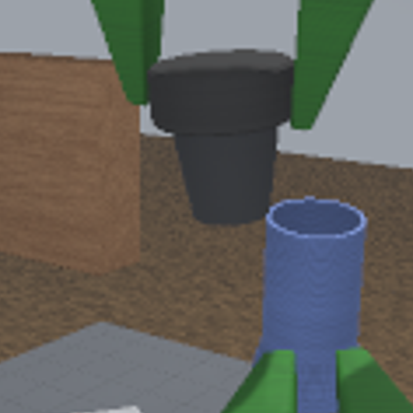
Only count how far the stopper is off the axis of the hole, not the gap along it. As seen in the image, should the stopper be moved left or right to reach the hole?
Right

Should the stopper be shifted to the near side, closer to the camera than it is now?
No

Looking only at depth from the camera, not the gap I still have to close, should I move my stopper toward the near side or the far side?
Toward the far side.

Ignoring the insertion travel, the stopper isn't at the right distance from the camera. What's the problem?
It's too close to the camera.

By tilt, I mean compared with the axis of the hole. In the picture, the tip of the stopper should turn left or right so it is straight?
left
